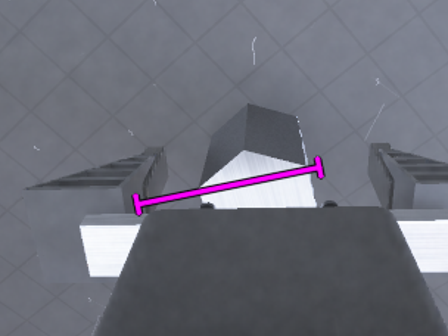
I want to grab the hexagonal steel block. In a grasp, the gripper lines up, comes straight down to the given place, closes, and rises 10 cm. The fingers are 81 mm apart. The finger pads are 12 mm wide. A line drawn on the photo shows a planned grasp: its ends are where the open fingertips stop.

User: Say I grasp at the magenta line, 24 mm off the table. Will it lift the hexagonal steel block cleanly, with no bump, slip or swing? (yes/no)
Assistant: yes
